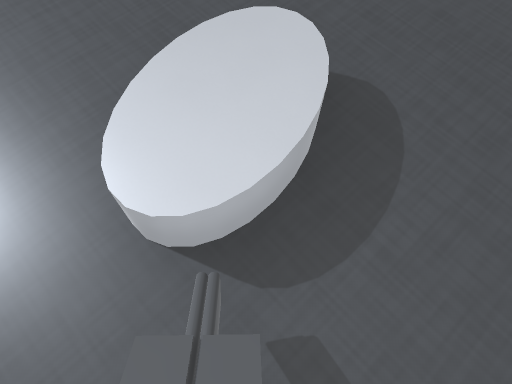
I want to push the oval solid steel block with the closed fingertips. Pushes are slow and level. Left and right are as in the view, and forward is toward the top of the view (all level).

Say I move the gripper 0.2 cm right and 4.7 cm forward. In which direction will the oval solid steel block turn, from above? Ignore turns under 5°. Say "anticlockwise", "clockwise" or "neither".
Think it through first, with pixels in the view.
The push goes from [209, 288] to [221, 156].
In the view, it goes mostly up.
The center of mass is at [225, 119]. Projected to the push's height, it's at [224, 107].
The push's line passes through the center of mass.
Pushing up, through the center of mass, slides it with almost no turn.
Answer: neither

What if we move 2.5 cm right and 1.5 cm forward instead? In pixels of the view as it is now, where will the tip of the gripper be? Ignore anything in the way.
[288, 242]

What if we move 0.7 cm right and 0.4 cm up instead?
[232, 284]

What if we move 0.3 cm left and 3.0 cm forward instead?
[205, 199]

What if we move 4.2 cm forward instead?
[215, 170]

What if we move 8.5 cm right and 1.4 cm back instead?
[495, 337]
